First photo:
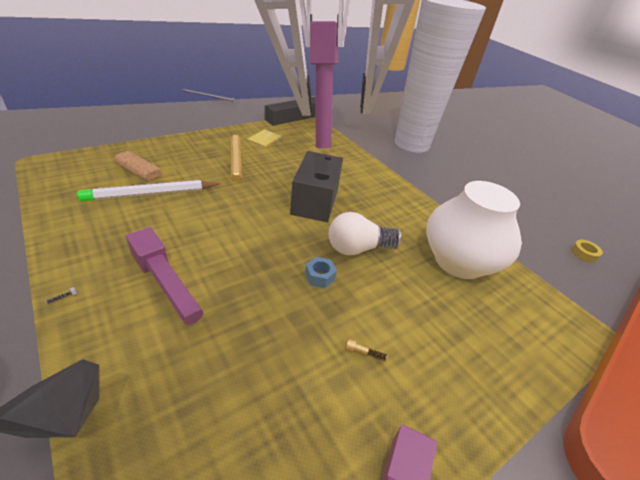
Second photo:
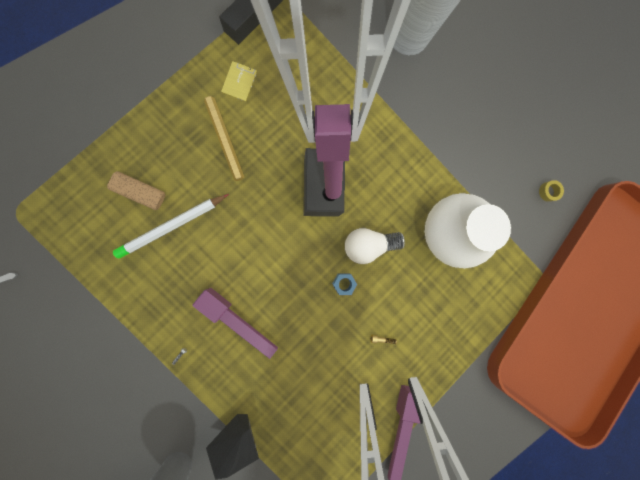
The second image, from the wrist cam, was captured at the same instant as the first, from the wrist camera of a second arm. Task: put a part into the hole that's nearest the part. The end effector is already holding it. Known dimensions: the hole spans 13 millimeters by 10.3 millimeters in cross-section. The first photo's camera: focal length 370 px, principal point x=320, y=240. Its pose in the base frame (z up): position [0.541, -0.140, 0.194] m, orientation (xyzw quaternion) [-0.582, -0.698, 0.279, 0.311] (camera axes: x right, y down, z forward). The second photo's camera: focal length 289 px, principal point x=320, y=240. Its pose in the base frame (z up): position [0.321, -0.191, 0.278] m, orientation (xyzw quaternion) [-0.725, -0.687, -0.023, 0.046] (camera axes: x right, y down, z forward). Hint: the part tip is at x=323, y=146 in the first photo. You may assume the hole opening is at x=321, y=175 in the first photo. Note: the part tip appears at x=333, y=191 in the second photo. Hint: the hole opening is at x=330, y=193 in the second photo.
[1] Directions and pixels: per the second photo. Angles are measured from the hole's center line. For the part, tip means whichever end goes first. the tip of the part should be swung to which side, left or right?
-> left

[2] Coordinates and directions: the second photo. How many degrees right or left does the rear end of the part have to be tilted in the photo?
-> 8° right.

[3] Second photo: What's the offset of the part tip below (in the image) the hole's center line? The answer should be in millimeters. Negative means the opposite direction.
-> 4.0

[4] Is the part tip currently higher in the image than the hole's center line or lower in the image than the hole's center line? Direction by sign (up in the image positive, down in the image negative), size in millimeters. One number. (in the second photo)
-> -4.0

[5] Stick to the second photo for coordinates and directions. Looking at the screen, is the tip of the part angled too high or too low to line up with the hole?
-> Too low

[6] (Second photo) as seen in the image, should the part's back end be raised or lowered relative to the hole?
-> it should be lowered.

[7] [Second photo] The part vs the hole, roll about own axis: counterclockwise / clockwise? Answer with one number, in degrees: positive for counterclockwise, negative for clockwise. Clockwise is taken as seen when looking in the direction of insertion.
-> 0
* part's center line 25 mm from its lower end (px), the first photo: x=323, y=112
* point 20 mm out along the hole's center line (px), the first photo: x=324, y=153
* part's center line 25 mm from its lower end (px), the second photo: x=333, y=175
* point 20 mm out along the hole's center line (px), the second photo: x=333, y=188
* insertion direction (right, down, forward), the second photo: [-0.10, 0.03, 0.99]
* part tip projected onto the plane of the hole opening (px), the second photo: x=328, y=198
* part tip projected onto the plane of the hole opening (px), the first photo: x=319, y=177

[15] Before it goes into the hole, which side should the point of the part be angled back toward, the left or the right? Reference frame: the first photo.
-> It should be angled back toward the left.

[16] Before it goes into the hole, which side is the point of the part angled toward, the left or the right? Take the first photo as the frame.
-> It's angled toward the right.
